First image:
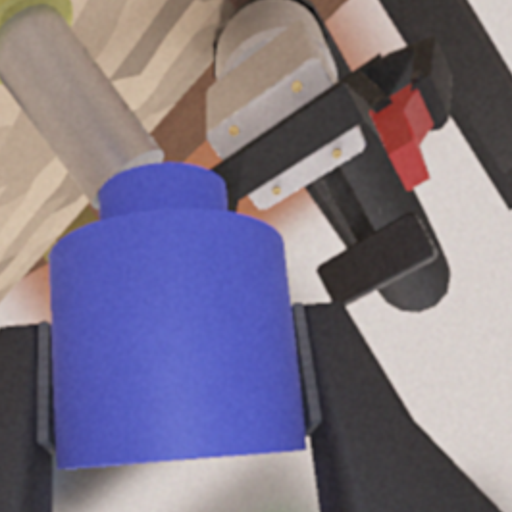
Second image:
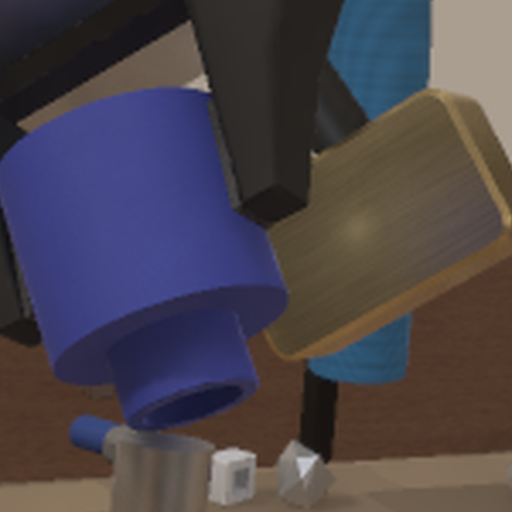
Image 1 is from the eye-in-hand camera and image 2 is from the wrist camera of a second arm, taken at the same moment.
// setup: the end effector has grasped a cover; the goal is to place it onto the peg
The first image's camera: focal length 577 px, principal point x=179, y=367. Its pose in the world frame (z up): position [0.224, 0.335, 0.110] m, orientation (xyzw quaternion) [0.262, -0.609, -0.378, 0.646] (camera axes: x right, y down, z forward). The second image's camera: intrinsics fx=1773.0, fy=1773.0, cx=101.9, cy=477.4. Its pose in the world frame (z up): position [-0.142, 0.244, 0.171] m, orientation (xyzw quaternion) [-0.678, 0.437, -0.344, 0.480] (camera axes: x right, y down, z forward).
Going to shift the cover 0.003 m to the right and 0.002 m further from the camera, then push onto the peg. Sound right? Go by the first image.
No. That move goes the wrong way. Swing the cover's rear end 30° to the right and 16° further from the camera, pivoting on its leading end. Move the cover 0.003 m to the left and 0.002 m further from the camera. Then slide it straight on.
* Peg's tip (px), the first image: x=128, y=180
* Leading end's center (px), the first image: x=162, y=194
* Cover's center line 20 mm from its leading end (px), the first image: x=170, y=303
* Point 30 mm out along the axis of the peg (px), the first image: x=227, y=315
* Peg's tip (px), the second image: x=166, y=441
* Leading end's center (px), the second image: x=193, y=406
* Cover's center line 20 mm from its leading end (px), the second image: x=156, y=292
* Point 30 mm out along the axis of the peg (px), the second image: x=187, y=255
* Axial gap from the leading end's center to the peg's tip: 0.006 m
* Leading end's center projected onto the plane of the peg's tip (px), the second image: x=189, y=443
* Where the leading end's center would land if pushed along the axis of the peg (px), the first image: x=141, y=166

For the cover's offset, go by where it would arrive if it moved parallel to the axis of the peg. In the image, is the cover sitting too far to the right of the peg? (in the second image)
Yes
